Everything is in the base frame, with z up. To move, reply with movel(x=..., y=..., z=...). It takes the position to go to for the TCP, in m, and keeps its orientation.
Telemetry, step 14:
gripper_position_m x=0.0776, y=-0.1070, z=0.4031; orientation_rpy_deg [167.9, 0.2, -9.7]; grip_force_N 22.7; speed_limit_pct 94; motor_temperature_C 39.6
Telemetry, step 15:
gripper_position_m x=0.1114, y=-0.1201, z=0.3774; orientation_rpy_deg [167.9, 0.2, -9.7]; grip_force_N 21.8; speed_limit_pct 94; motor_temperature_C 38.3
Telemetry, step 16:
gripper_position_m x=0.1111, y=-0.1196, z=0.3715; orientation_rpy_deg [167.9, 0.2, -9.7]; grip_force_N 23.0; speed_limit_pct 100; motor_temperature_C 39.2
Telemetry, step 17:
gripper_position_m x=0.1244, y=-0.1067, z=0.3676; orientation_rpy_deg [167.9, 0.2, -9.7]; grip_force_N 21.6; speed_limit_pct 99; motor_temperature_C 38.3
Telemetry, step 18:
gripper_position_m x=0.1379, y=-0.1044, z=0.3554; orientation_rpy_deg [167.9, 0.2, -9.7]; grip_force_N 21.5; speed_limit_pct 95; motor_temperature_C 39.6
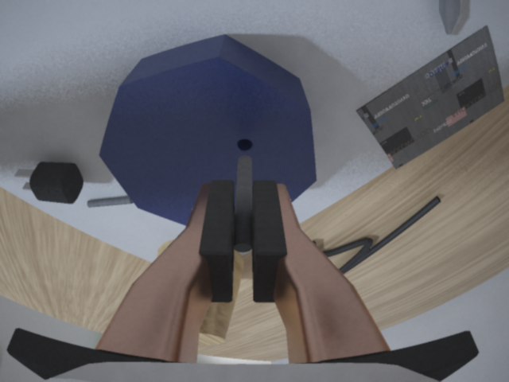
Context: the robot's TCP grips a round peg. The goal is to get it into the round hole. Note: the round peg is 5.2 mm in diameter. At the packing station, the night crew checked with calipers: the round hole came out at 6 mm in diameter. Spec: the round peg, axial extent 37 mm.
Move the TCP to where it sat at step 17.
movel(x=0.1244, y=-0.1067, z=0.3676)
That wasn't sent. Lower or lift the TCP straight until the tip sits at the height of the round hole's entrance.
movel(x=0.1379, y=-0.1044, z=0.3453)
